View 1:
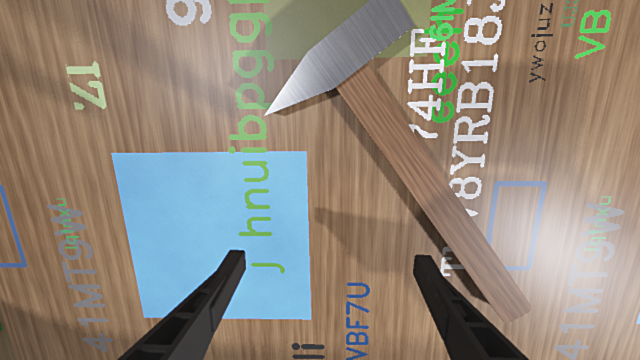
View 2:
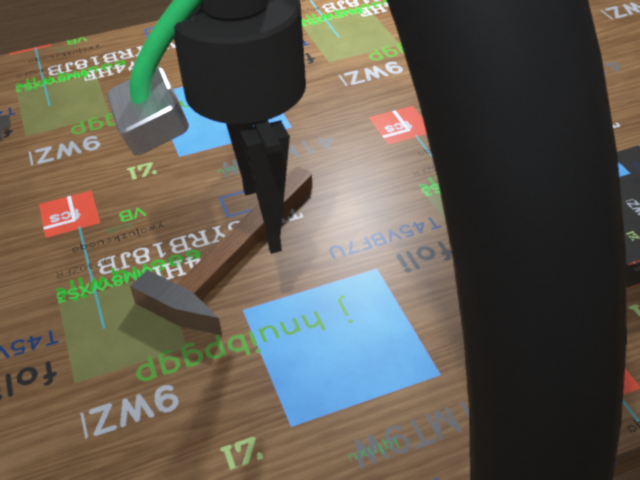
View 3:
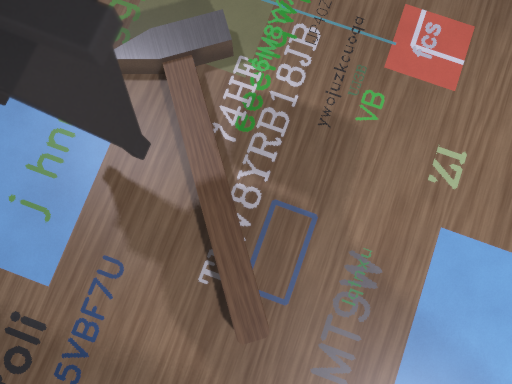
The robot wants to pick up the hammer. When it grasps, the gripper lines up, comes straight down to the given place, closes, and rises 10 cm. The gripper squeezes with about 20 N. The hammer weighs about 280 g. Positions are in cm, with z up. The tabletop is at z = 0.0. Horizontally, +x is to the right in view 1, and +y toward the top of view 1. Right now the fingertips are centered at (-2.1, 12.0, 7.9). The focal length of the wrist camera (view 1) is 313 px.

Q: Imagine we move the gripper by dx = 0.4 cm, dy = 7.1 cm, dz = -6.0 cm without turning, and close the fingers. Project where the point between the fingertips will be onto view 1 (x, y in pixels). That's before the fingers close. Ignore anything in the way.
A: (339, 76)

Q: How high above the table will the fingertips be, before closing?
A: 1.9 cm

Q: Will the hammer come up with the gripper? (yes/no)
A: yes

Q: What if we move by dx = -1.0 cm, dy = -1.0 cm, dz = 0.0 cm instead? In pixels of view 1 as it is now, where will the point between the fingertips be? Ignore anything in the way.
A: (302, 284)

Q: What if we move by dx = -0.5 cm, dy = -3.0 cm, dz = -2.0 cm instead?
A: (317, 295)

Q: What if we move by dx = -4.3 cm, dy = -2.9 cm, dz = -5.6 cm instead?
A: (256, 255)
